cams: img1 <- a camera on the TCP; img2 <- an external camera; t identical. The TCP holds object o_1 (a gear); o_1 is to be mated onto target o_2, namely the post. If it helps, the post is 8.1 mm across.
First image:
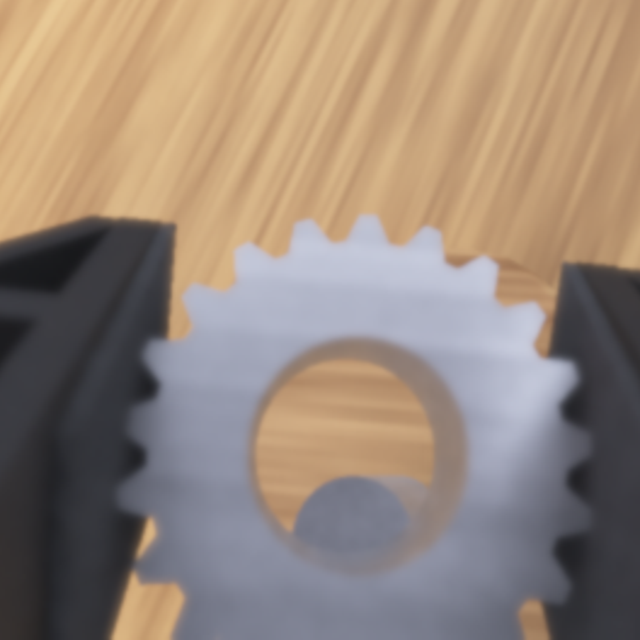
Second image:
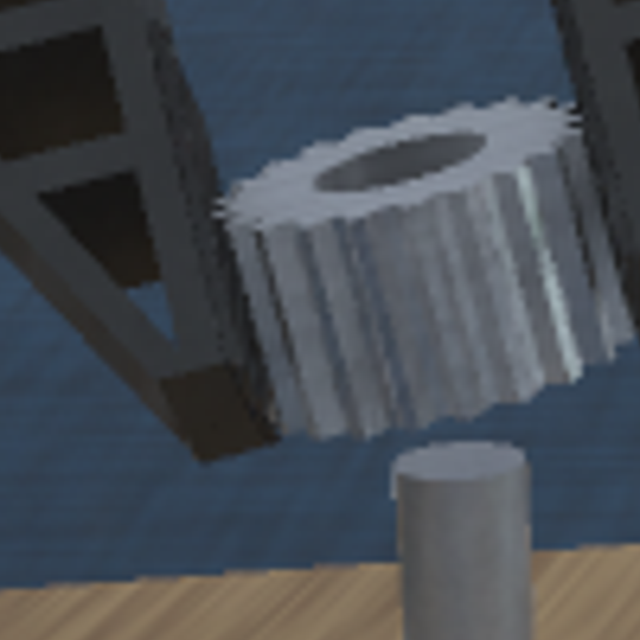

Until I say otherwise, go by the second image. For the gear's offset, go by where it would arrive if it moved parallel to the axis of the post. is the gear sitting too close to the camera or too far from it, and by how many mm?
too close to the camera, 5.4 mm
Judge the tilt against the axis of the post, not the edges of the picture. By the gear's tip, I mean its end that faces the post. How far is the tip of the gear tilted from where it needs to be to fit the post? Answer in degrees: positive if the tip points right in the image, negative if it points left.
+11.3°
